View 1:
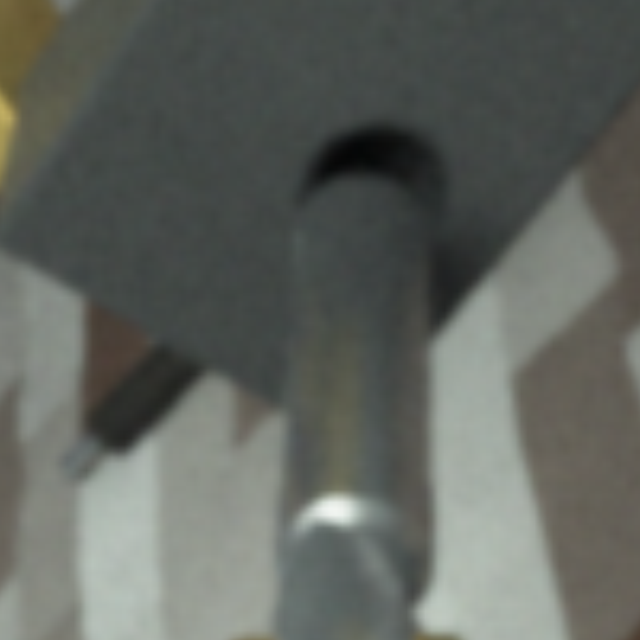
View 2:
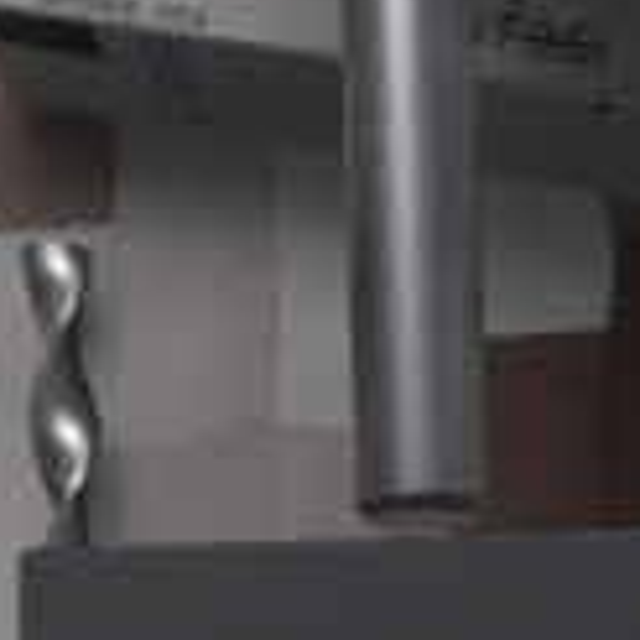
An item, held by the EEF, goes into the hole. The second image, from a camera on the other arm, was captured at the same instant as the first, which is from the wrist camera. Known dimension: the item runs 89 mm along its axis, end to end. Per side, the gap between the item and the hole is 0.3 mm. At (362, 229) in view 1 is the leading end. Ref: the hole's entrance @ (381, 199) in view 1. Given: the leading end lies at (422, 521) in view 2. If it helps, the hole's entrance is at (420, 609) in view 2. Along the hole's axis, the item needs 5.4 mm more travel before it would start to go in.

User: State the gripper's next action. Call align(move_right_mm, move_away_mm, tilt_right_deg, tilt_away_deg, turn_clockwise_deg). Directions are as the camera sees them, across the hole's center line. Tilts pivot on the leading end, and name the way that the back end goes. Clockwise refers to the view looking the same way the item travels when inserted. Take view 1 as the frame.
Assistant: align(1.3, 0.6, 1, 1, 0)

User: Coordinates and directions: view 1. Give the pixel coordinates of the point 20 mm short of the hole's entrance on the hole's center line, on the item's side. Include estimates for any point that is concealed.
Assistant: (385, 350)

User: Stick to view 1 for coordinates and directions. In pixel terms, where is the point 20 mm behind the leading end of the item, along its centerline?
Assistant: (358, 383)

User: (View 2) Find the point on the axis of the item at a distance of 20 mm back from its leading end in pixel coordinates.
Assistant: (413, 215)

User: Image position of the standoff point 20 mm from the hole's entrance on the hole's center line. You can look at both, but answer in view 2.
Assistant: (411, 306)

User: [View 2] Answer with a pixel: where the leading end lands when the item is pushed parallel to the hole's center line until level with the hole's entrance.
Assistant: (425, 604)

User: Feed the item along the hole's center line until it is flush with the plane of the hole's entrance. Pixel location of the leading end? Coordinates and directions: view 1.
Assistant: (361, 191)

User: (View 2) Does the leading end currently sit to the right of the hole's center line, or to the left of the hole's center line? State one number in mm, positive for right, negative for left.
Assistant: 0.3

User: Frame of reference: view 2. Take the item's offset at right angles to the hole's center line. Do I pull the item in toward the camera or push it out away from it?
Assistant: Push it out away from the camera, 1.4 mm.

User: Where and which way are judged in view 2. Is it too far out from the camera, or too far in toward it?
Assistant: Too far in toward the camera, 1.4 mm.
